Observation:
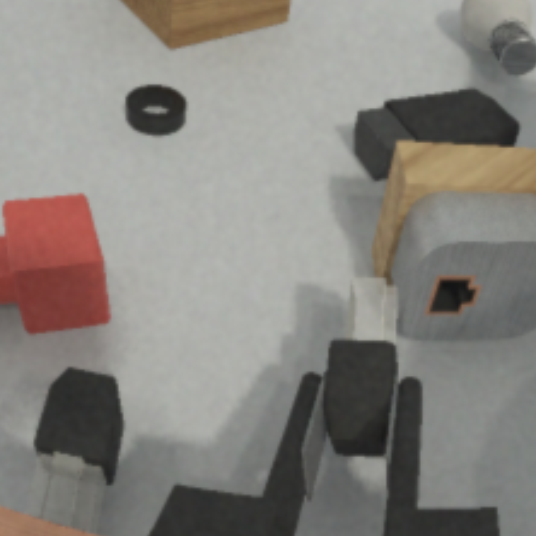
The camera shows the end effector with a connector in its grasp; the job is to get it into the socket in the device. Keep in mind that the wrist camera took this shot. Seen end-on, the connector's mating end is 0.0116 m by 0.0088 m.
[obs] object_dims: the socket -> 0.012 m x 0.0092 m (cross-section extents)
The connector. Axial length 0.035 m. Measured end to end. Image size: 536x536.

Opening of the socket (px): (449, 295)
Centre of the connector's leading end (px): (370, 290)
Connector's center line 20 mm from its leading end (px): (363, 377)
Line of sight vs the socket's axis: 51 degrees
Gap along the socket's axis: 4 mm
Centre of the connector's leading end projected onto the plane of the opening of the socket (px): (368, 278)
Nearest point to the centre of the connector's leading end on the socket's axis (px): (452, 307)
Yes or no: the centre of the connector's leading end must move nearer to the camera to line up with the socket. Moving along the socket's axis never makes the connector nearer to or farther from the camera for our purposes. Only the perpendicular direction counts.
No
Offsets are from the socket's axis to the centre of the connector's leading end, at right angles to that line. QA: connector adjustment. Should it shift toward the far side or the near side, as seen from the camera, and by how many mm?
Far side, 11 mm
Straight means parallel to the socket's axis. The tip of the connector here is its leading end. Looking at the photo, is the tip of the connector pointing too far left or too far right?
It's pointing too far right.
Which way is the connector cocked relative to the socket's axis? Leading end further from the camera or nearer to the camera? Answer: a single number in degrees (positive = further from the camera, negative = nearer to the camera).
-9
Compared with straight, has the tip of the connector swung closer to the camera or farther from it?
closer
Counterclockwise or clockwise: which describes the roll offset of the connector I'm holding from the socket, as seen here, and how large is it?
Counterclockwise, 14°.
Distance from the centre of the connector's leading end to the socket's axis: 20 mm
